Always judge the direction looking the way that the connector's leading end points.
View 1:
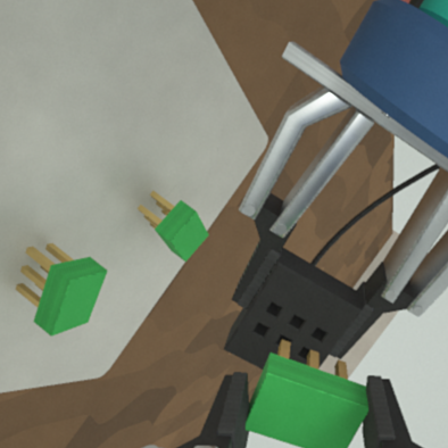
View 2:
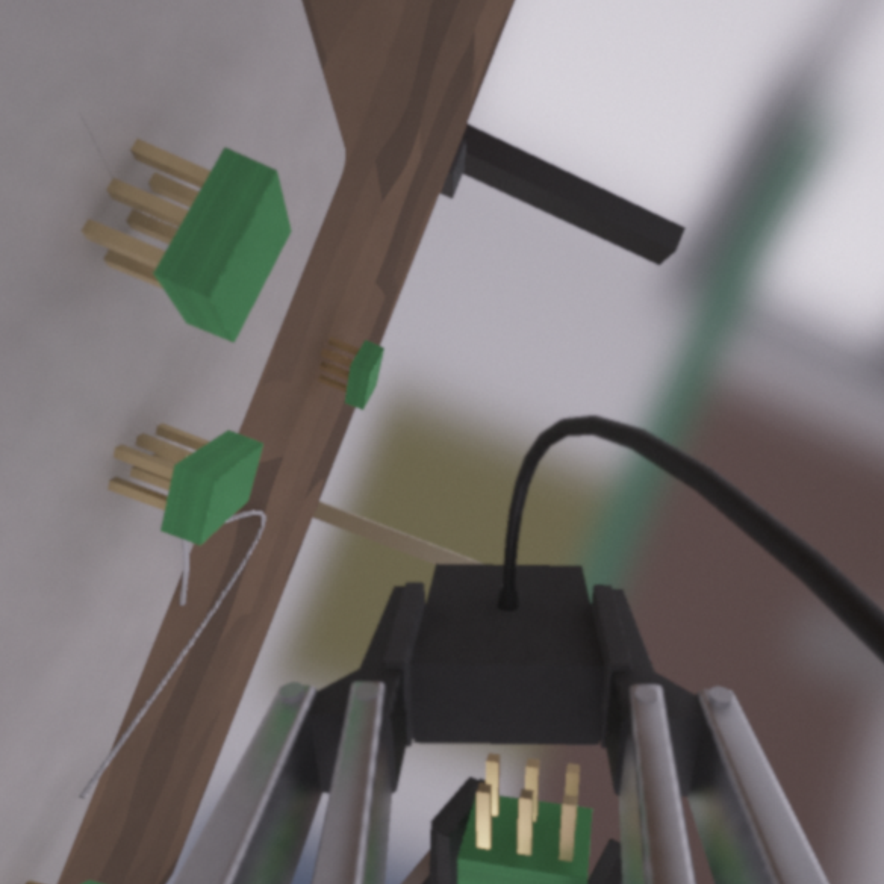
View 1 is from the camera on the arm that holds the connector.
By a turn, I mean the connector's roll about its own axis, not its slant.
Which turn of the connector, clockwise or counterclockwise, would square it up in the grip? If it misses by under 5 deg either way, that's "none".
counterclockwise
